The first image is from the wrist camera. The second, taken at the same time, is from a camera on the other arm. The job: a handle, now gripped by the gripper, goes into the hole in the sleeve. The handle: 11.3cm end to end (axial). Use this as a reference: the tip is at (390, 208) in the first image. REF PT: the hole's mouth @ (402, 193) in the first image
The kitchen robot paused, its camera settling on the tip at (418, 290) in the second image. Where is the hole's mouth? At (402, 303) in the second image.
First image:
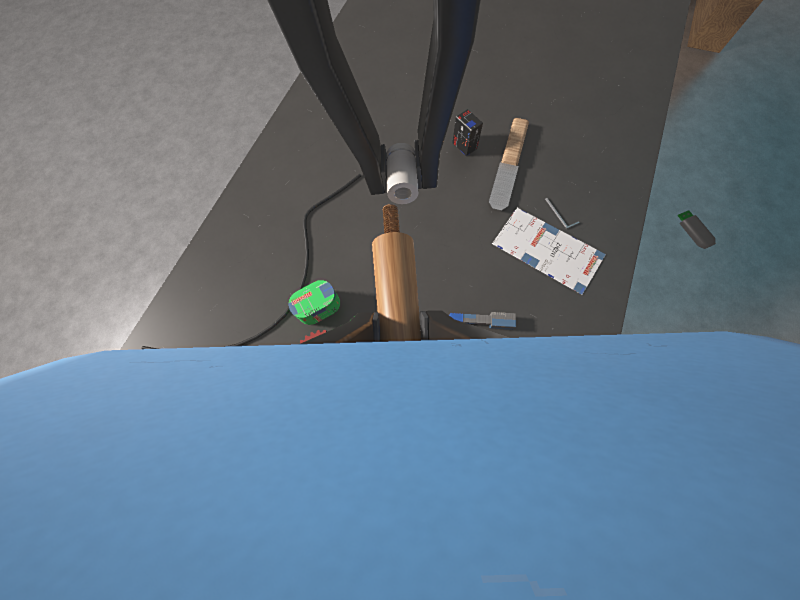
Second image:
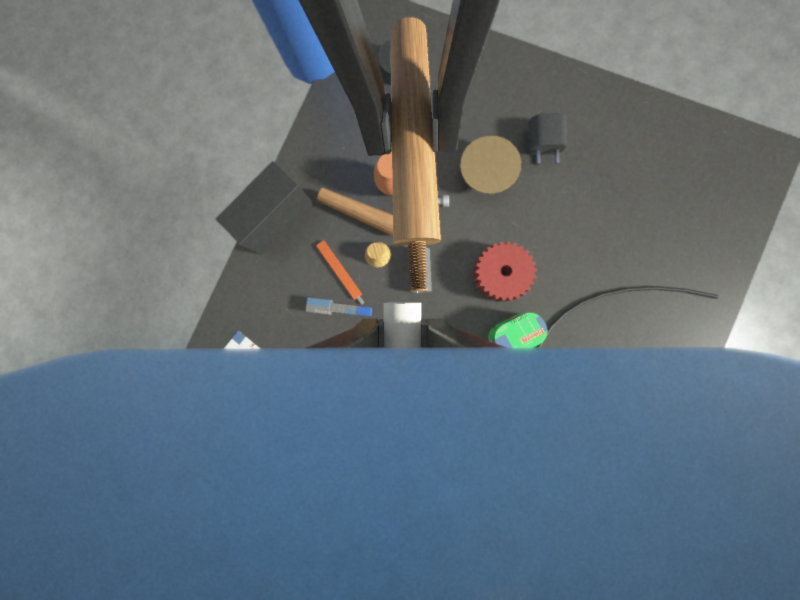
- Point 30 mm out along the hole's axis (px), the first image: (405, 243)
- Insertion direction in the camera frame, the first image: [-0.03, -0.91, 0.42]
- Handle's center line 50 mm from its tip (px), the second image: (414, 175)
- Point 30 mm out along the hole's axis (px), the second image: (402, 230)
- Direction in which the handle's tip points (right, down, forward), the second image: [0.04, 1.00, -0.02]
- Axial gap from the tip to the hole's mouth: 5.0 mm
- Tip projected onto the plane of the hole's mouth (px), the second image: (418, 302)
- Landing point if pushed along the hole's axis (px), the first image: (389, 201)
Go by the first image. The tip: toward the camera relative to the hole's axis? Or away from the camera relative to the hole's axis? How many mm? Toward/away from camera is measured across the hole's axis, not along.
Away, 4.9 mm
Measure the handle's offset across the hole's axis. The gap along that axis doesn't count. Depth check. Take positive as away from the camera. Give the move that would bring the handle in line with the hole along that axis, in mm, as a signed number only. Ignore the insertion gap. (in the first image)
-4.9
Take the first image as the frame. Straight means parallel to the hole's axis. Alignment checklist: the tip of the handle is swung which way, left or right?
left
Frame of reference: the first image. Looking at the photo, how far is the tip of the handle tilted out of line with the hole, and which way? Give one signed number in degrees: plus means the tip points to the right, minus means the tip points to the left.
-2°
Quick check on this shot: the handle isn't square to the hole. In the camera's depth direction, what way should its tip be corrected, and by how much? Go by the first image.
Away from the camera, 2°
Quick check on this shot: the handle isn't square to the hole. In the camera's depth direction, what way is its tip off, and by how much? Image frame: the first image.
Toward the camera, 2°
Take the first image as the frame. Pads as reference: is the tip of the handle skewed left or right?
Left
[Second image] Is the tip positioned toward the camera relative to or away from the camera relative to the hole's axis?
Away
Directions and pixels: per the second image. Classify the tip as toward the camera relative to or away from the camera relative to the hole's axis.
Away
